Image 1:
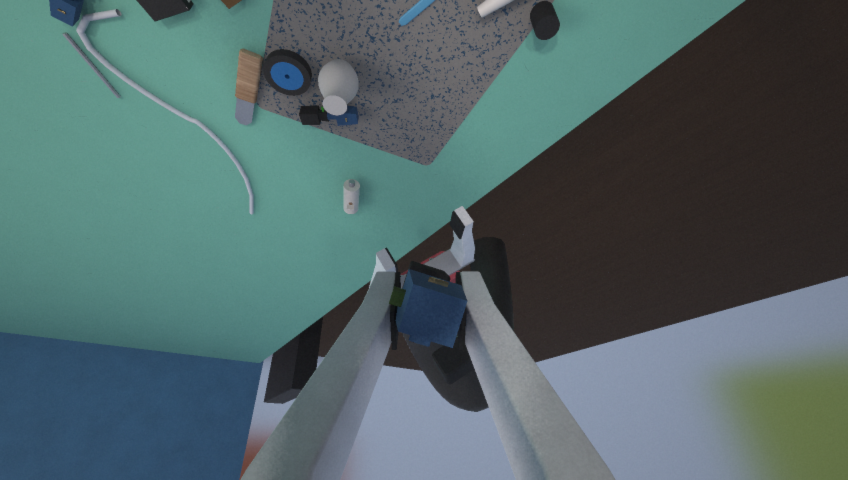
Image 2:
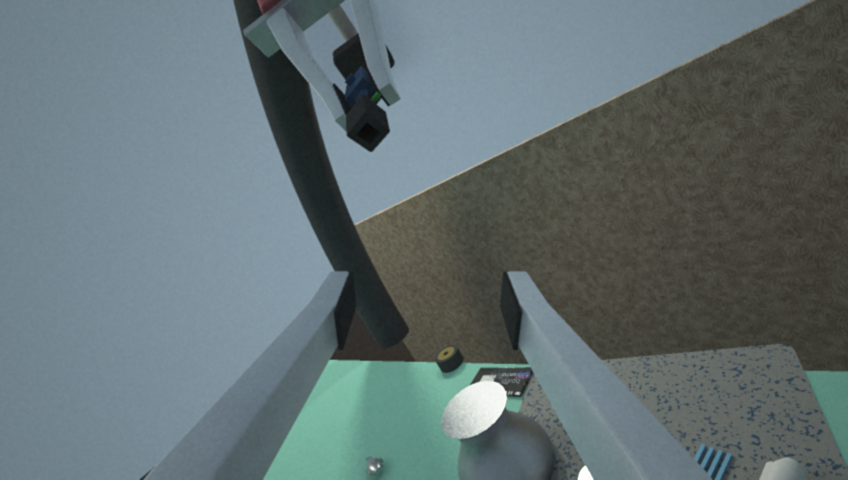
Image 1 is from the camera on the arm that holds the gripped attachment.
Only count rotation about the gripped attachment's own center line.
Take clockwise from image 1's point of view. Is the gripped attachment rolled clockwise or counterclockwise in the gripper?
clockwise
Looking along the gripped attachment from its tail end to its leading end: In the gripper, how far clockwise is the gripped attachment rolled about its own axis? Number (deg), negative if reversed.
+17.7
